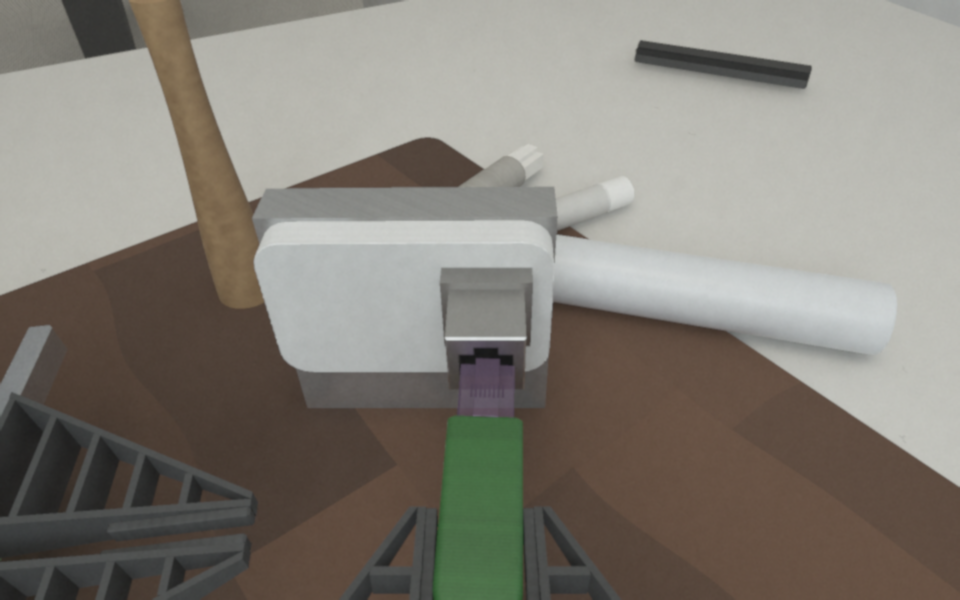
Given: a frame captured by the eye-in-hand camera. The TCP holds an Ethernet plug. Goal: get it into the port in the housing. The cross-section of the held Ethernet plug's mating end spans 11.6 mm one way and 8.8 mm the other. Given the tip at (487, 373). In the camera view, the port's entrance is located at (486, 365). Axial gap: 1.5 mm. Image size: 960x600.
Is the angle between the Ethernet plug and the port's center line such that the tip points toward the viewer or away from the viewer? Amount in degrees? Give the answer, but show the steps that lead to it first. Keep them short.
If it were straight, the Ethernet plug would be seen about 48° from end-on
It's seen about 52° from end-on
Its rear end leans 52 - 48 = 4° away from the viewer, so its tip points toward the viewer
=> toward, 4°
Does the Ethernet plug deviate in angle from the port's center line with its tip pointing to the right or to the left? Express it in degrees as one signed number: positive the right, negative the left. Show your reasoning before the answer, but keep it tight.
Tip at (487, 373)
30 mm back along its center line: (482, 498)
If it were straight, that would be at (485, 492)
The difference has a component of 3.6 px to the left
At about 5.28 px/mm, that's 3.6 / 5.28 = 0.7 mm
Its rear end leans asin(0.7 / 30) = 1° that way, so its tip points to the right
=> 1
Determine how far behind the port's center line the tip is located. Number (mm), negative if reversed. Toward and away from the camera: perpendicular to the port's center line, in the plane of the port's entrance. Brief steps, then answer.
Tip at (487, 373), port at (486, 365)
Gap along the axis ≈ 1.5 mm
Pushed straight in, it lands at (487, 368)
Its miss has a component of 3.1 px away from the viewer
Scale that way ≈ 3.06 px/mm
Offset = 3.1 / 3.06 = 1.0 mm
=> 1.0
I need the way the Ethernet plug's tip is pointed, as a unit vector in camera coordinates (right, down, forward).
[0.04, -0.72, 0.69]
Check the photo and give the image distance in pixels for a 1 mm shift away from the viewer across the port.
3.1
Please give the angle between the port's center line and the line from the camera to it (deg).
47°
